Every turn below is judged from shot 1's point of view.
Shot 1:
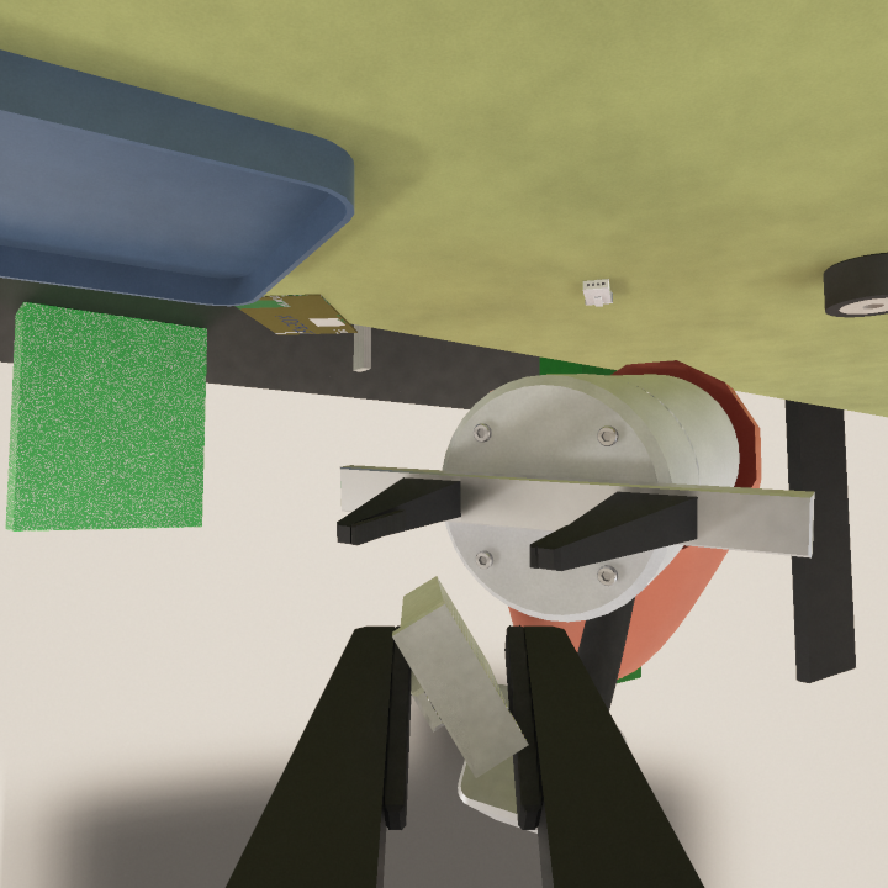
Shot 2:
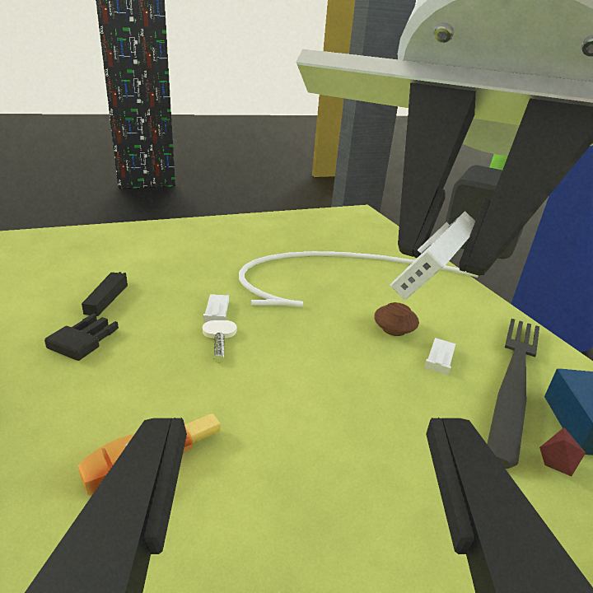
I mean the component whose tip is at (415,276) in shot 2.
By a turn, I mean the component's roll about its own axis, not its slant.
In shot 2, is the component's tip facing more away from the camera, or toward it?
Toward
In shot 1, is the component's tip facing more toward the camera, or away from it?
Away
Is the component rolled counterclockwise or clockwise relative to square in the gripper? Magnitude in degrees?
Counterclockwise, 31 degrees
